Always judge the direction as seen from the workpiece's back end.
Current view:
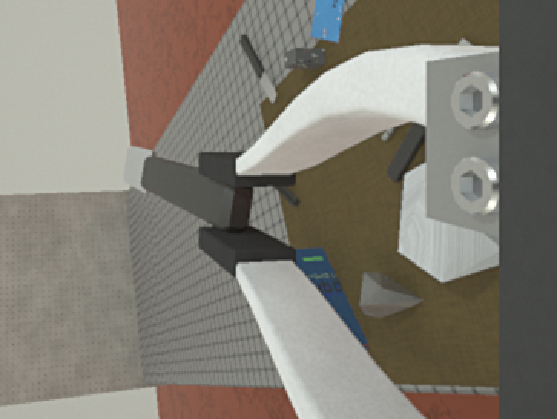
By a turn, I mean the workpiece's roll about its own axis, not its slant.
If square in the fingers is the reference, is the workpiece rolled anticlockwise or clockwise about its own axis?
clockwise

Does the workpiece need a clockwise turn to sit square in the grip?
no
